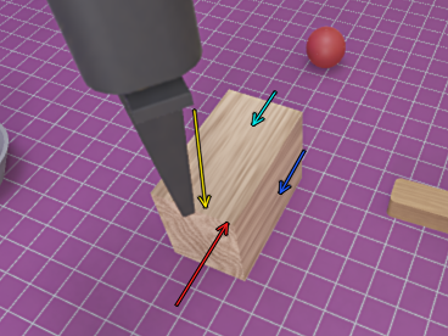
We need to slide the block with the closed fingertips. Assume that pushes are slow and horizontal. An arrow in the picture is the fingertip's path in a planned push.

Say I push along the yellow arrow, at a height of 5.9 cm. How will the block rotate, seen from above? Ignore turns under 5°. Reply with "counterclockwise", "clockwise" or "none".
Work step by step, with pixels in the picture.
The push goes from (194, 110) to (205, 206).
In the picture, it goes mostly down.
The center of mass is at (236, 184). Projected to the push's height, it's at (234, 168).
The push's line passes left of the center of mass.
Pushing down, left of the center of mass, turns it counterclockwise.
Answer: counterclockwise
